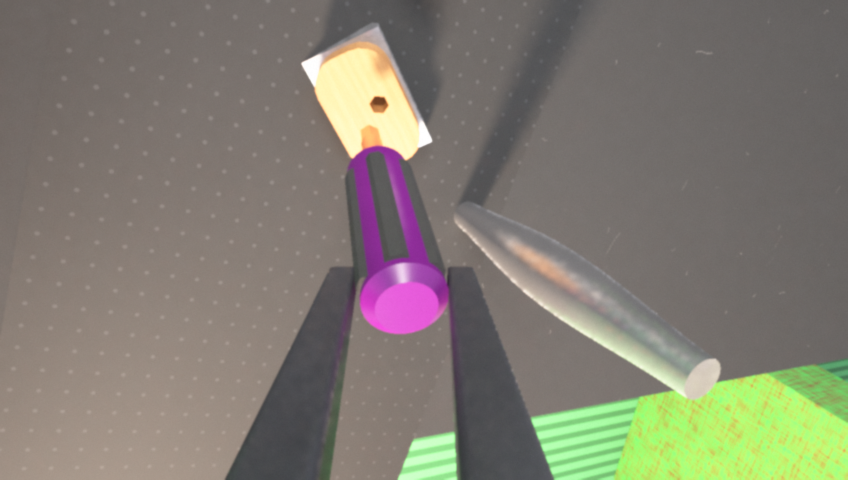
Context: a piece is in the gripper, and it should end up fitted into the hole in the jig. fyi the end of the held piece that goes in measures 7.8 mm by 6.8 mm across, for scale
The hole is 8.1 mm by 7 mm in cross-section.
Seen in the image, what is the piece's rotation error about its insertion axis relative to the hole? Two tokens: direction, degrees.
clockwise 24
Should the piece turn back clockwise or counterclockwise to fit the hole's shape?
counterclockwise
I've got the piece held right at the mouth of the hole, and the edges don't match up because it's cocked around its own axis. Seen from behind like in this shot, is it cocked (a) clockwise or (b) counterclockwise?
a
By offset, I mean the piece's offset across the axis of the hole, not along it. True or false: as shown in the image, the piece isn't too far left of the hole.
False
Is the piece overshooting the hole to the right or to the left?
left
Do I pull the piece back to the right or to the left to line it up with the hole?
right
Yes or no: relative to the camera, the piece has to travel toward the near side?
Yes
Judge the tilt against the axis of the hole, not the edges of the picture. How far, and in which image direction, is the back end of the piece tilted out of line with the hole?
6° to the right
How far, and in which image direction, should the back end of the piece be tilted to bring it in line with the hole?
6° to the left
